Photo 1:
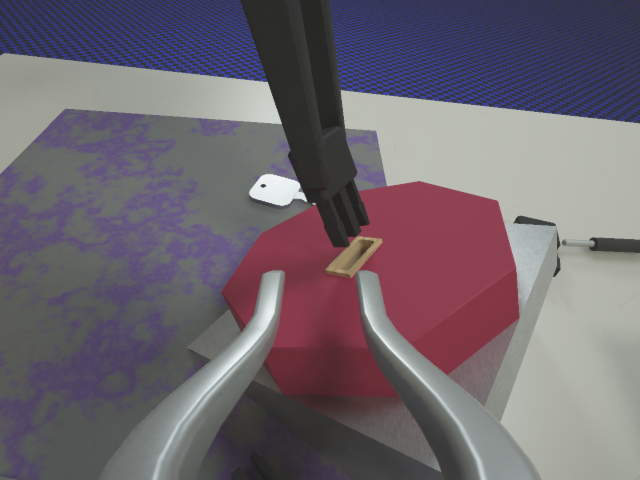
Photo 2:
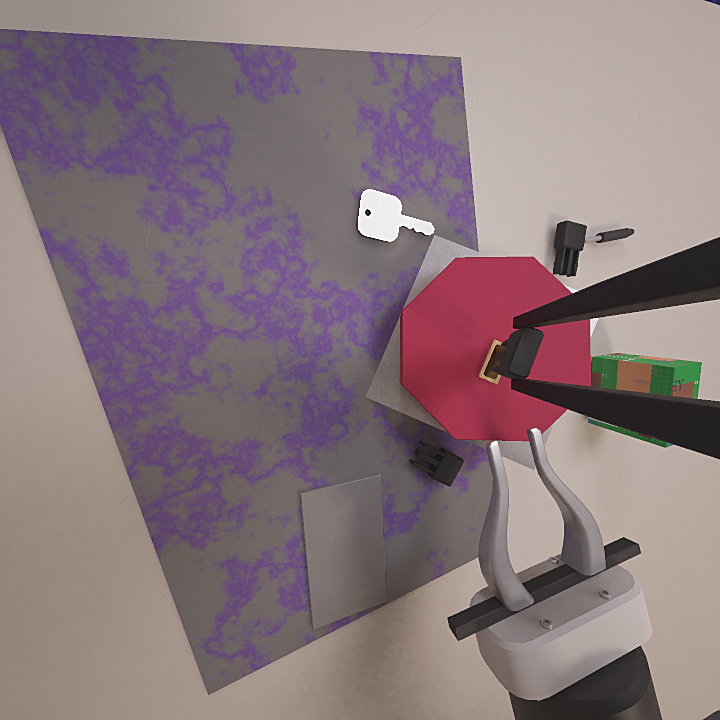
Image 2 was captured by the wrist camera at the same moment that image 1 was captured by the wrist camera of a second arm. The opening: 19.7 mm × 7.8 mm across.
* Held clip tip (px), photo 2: (502,358)
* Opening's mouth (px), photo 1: (353,254)
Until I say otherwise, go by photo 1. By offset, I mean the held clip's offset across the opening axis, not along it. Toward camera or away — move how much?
1 mm toward the camera.
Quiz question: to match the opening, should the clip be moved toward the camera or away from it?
Toward it
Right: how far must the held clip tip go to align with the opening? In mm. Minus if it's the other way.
-1
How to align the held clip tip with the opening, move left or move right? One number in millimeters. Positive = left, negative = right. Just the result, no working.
1
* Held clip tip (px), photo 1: (352,234)
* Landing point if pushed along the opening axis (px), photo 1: (356,251)
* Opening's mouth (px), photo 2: (495,361)
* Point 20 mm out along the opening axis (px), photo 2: (509,360)
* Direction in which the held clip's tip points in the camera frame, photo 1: [0.37, 0.84, 0.40]
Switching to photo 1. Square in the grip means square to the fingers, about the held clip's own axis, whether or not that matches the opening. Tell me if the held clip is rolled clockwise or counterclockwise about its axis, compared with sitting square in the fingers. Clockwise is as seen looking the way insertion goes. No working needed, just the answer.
Clockwise
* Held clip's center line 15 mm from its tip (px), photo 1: (338,199)
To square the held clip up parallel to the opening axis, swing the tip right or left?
Left
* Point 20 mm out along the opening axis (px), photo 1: (340,207)
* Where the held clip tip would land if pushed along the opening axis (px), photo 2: (497,359)
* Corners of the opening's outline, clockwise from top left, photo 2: (496,343), (509,348), (495,380), (482,375)
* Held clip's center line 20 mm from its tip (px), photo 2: (513,355)
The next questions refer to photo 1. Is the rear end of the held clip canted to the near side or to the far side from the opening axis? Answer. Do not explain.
Far side
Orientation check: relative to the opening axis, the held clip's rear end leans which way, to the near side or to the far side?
Far side
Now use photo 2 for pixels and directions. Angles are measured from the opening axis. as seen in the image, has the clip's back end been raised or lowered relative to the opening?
it's been raised.
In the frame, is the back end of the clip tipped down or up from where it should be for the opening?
up
